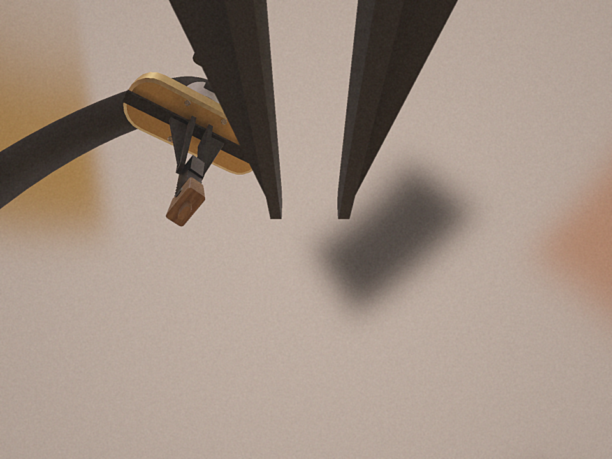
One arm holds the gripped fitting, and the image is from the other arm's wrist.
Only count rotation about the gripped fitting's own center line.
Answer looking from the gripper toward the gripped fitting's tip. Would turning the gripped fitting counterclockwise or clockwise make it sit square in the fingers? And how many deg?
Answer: Clockwise, 11.3°
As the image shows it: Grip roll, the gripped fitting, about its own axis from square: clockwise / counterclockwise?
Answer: Clockwise
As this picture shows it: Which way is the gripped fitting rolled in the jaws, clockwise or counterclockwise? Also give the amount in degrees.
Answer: Clockwise, 11.3°
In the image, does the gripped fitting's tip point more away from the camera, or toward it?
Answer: Toward
